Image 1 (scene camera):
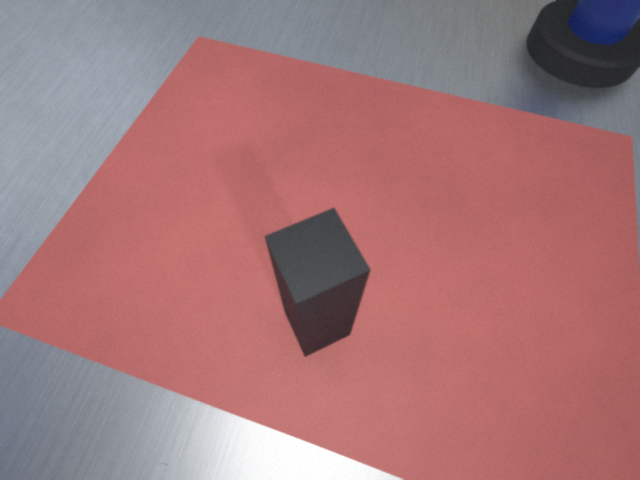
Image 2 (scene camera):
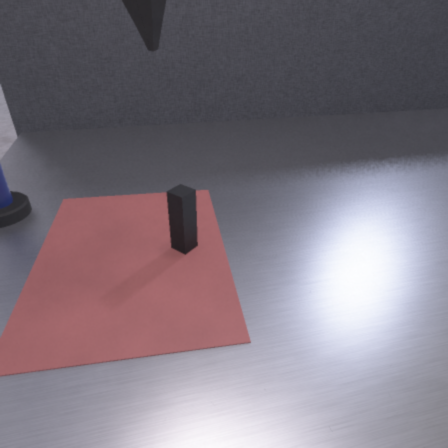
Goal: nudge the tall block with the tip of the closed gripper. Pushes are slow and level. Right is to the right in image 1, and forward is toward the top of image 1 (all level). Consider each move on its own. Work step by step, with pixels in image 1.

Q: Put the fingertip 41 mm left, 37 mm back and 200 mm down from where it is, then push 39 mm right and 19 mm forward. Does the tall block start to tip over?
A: Center of mass: (316, 296)
Path: (226, 326) to (322, 283)
The push is 60 mm up, and the edge of the base is 14 mm past the center of mass.
Tipping takes table friction over about 0.2, and most tables have more.
Answer: Yes.

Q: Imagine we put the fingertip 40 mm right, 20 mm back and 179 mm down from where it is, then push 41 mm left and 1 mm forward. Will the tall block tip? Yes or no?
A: Center of mass: (316, 296)
Path: (433, 266) to (324, 264)
The push is 81 mm up, and the edge of the base is 16 mm past the center of mass.
Tipping takes table friction over about 0.2, and most tables have more.
Answer: Yes
